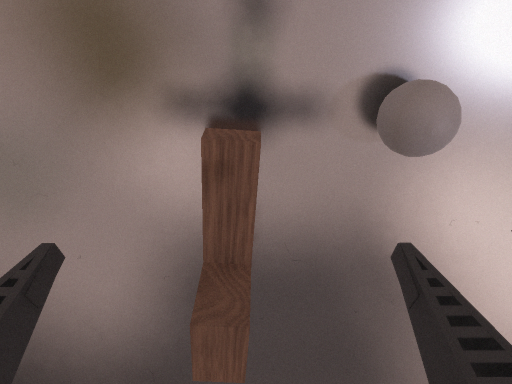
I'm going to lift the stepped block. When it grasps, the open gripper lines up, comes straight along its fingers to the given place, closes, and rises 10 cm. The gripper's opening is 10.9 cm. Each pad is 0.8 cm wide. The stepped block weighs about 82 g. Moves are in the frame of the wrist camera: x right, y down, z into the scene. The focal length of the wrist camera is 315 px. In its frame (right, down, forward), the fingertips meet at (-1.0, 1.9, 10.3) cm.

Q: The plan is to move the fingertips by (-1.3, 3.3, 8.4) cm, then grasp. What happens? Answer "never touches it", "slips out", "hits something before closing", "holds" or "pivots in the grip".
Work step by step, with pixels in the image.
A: Open fingertips: (126, 279) and (310, 279)
Their height above the table: 3.1 cm
Way in: clear.
The fingers overlap it by 3.4 cm from their tips.
Width at the pads: 3.1 cm
Once gripped, the pads press on it head-on.
Weight: about 82 g
Center of mass: (226, 277)
The pads can hold that.
Answer: holds

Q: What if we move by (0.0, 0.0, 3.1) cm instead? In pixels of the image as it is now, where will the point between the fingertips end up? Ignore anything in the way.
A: (233, 236)

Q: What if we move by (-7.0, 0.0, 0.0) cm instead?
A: (13, 250)

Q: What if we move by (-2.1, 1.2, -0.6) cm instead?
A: (157, 292)

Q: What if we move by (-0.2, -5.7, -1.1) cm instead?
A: (216, 62)

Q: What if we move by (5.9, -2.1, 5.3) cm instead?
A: (356, 187)

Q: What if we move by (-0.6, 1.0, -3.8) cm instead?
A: (177, 335)
